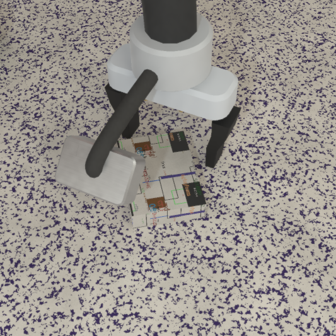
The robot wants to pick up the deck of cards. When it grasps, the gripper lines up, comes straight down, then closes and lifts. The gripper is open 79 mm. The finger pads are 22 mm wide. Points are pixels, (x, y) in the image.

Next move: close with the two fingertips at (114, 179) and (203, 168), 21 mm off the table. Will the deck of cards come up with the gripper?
No.
